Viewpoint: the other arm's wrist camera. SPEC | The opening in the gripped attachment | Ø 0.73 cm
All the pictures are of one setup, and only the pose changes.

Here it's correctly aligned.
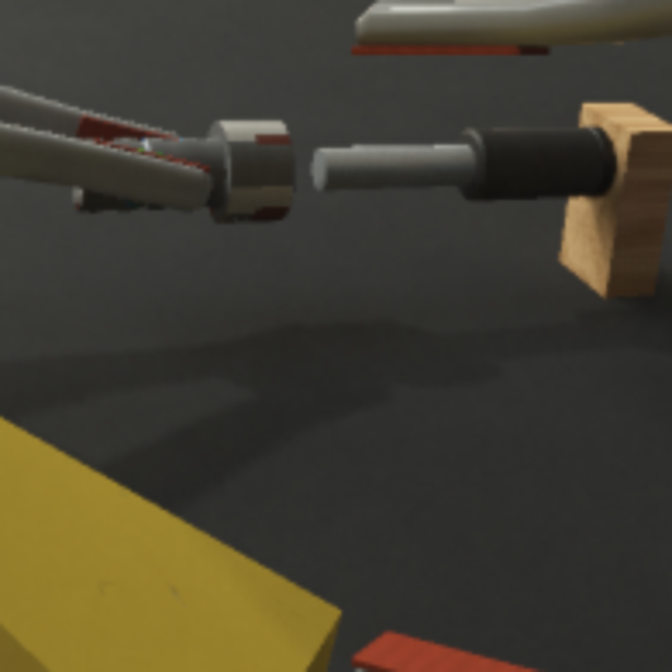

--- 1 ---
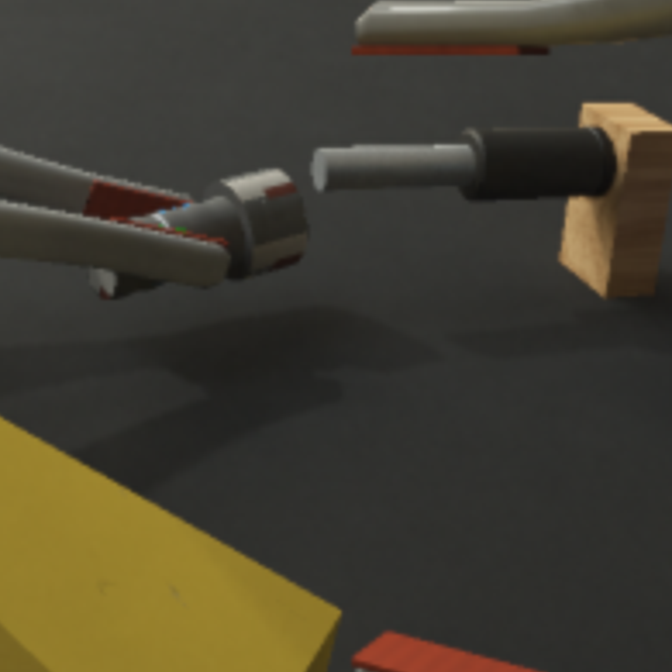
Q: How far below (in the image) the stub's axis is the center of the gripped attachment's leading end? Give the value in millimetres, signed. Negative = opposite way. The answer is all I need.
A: 7.2
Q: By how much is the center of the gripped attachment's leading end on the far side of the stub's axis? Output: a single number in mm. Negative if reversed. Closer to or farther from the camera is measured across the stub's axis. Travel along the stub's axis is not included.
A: 2.8
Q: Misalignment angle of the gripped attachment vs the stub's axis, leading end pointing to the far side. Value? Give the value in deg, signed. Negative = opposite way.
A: 14
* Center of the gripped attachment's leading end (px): (280, 216)
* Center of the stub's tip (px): (319, 169)

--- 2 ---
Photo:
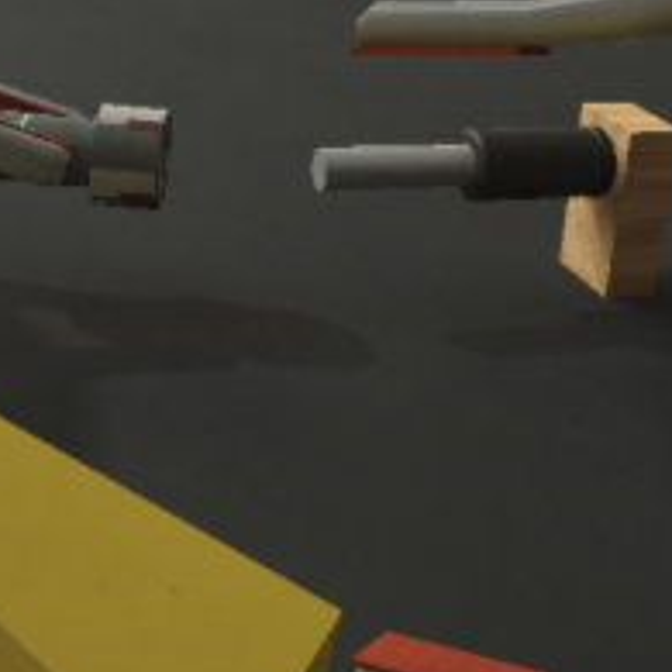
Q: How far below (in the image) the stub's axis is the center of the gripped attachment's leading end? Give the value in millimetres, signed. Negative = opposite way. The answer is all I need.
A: -2.2
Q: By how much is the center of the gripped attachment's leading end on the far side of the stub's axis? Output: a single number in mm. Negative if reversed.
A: 6.0
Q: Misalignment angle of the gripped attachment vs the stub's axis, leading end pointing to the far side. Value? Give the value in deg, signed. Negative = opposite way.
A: -19
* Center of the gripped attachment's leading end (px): (165, 159)
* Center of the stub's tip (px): (319, 169)

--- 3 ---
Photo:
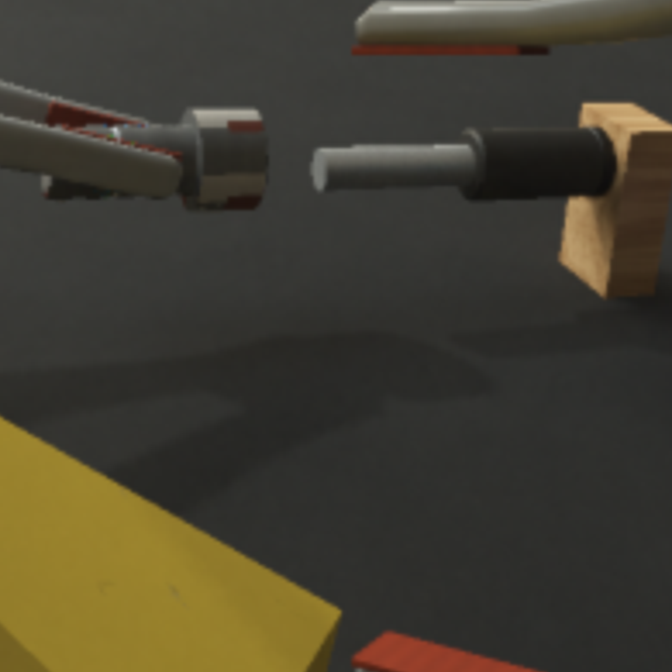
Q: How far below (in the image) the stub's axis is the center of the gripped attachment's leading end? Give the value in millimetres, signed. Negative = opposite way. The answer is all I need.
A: -2.0
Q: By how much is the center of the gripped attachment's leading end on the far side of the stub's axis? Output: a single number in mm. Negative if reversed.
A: -1.7
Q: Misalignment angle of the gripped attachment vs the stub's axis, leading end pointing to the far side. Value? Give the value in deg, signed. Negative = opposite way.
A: 0
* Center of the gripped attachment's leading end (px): (253, 158)
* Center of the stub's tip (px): (319, 169)

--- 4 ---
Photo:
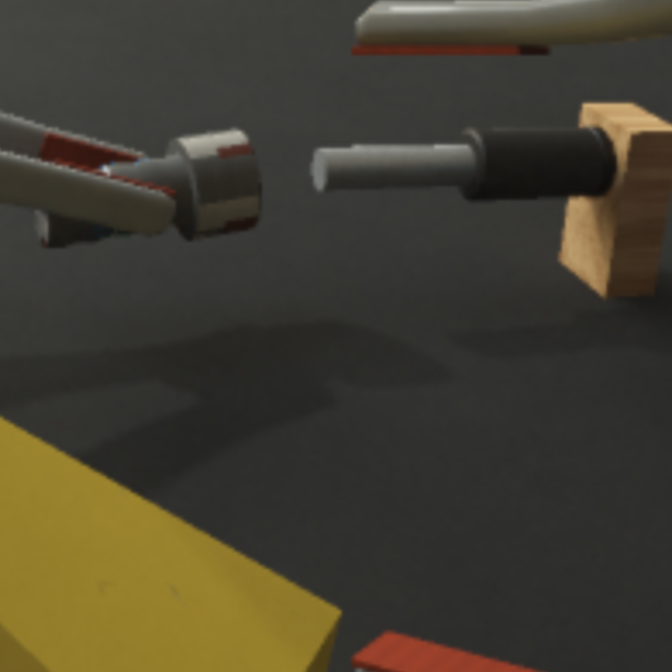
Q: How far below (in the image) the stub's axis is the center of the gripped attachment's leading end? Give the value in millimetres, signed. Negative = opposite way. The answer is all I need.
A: 1.2
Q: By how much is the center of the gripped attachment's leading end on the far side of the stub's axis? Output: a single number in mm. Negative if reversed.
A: 0.5
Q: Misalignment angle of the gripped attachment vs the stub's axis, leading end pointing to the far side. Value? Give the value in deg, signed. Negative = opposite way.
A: 4
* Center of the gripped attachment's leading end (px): (243, 179)
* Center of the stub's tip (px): (319, 169)

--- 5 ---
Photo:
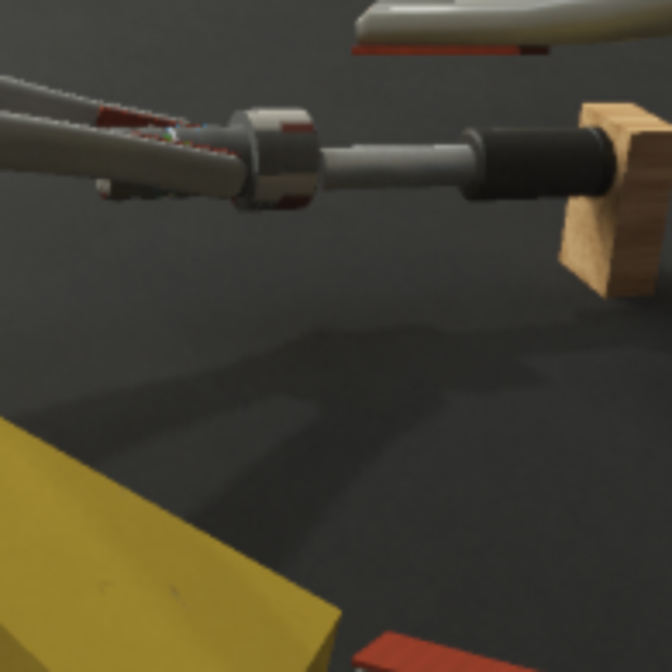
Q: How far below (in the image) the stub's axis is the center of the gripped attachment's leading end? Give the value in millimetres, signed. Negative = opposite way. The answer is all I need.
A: -1.7
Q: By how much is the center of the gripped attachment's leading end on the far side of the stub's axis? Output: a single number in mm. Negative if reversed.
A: -1.0
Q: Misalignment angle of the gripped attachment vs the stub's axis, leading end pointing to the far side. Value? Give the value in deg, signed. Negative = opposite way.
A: 3
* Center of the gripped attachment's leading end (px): (301, 158)
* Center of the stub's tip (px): (319, 169)

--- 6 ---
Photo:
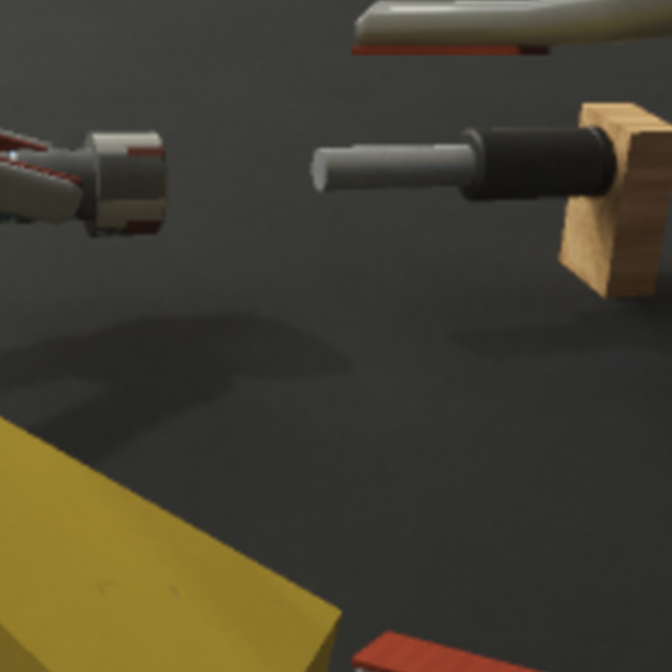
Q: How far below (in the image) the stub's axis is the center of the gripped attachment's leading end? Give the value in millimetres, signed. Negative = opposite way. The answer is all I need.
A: 1.3
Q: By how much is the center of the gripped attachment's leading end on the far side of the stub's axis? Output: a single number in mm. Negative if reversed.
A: 4.4
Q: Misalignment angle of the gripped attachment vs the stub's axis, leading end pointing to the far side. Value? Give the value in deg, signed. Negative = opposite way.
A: 0
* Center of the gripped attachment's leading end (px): (156, 182)
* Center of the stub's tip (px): (319, 169)

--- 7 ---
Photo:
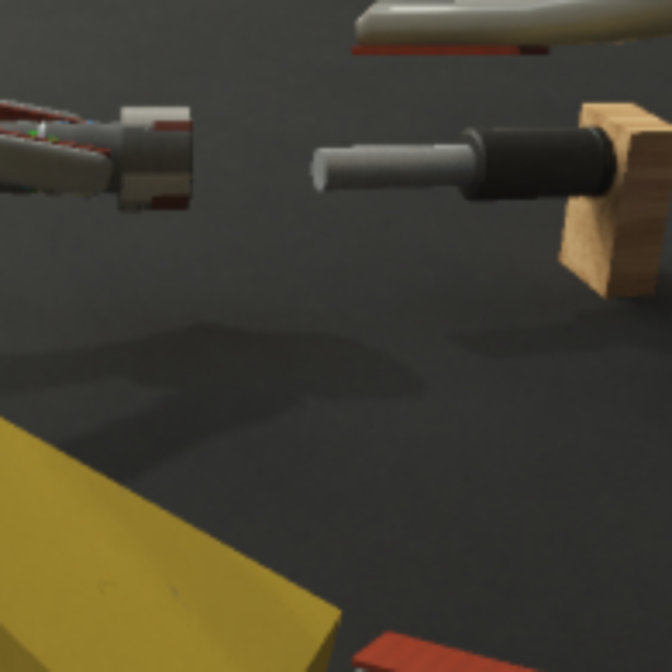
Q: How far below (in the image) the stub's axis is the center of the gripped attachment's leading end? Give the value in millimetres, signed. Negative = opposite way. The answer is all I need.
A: -2.2
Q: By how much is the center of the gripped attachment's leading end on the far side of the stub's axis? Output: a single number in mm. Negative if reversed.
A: -0.8
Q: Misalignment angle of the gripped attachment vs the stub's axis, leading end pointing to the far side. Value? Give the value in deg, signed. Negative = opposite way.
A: -9
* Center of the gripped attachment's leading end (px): (188, 158)
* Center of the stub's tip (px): (319, 169)
